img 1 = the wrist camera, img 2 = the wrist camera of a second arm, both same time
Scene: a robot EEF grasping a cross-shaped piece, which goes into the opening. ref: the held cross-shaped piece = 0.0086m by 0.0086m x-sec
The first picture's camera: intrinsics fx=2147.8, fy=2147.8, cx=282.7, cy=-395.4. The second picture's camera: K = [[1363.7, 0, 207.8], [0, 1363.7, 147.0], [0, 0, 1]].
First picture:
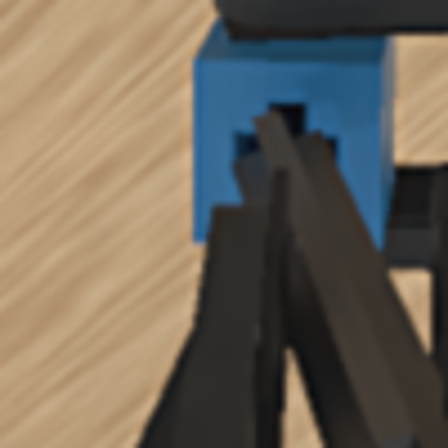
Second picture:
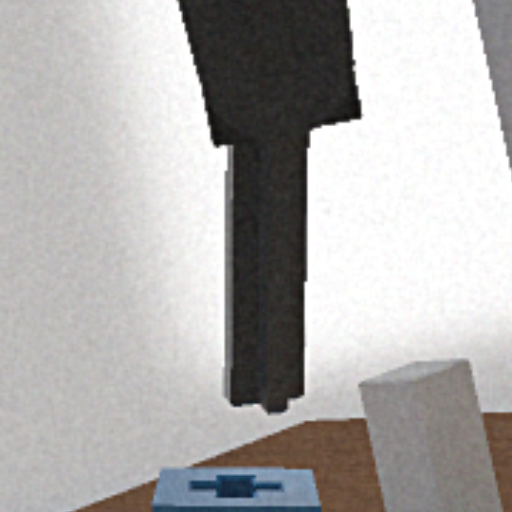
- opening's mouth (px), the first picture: (286, 155)
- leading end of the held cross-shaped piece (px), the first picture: (278, 156)
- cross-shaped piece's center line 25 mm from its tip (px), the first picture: (318, 256)
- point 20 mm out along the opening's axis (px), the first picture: (261, 230)
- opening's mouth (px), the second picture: (236, 486)
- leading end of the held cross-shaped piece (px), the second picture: (263, 400)
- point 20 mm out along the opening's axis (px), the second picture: (236, 306)
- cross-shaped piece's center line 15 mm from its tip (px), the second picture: (265, 272)
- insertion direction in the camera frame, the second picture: [0.00, 1.00, -0.01]
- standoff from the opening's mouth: 9.6 mm
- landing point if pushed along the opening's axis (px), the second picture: (263, 486)
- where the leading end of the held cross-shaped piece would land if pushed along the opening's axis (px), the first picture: (290, 123)
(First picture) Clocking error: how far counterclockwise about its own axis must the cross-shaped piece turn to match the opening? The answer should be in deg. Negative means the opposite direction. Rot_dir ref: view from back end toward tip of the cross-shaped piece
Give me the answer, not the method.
-18
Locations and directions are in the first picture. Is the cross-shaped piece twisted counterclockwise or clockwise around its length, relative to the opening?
counterclockwise
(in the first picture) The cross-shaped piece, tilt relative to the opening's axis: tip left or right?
left
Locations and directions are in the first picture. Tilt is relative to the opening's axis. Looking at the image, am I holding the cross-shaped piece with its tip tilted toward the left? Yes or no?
Yes
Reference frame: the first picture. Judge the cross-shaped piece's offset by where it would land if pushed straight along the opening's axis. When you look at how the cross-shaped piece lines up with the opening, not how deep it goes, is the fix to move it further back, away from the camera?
Yes
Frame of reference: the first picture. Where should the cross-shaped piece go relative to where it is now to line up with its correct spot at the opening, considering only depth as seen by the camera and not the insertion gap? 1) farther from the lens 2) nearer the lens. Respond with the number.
1
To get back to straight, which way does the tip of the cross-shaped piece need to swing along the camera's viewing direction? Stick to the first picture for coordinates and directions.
Toward the camera
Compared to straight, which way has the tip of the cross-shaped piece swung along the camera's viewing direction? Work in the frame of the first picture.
Away from the camera
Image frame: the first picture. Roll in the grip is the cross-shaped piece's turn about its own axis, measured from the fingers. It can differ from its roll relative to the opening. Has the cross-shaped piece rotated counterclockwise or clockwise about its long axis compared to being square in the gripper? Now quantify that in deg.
18° counterclockwise
